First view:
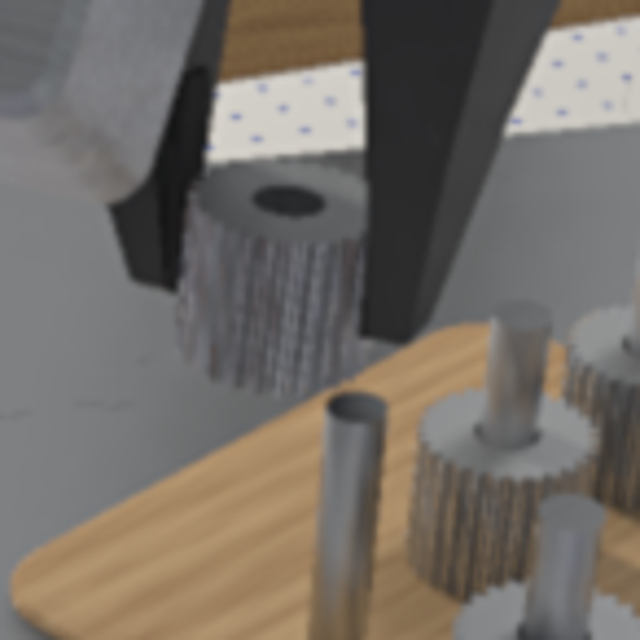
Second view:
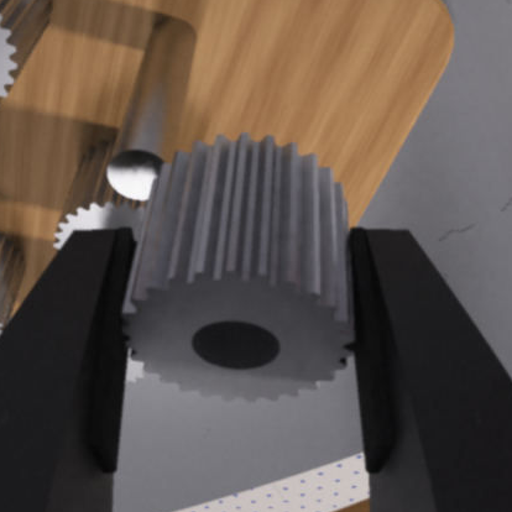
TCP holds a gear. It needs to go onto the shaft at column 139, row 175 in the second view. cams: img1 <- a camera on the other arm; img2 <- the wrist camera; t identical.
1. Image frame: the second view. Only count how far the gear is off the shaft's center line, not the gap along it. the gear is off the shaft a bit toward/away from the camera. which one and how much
away, 1.1 mm
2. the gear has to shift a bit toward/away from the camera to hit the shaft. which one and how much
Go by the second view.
toward, 1.1 mm
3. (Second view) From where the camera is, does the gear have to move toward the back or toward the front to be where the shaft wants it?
front
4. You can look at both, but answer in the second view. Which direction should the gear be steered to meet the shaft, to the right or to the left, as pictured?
It should be steered to the left.
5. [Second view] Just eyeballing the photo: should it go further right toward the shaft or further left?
It should go further left.
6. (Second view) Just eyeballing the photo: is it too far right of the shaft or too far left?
It's too far right.
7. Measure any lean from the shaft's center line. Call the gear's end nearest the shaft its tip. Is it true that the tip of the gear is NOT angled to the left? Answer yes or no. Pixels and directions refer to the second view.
yes
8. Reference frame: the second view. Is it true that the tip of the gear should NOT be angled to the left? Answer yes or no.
no
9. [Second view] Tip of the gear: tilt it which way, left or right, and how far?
2° to the left
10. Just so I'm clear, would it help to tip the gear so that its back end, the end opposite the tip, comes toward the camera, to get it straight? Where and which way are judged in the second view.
Yes
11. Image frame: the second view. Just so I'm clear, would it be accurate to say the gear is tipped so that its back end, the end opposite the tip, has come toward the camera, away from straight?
No
